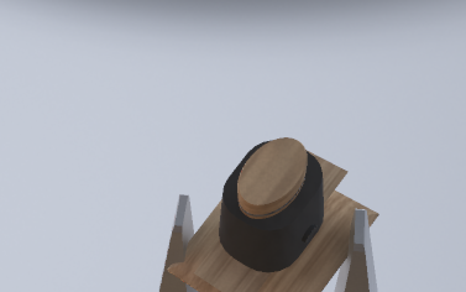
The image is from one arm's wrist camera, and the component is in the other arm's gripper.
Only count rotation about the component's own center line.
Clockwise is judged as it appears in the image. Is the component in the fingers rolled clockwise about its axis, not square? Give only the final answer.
yes
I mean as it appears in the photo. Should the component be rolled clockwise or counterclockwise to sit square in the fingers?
counterclockwise
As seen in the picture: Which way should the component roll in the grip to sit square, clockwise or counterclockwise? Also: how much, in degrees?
counterclockwise, 28°
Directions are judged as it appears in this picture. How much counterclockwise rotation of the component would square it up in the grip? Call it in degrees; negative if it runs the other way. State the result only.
28
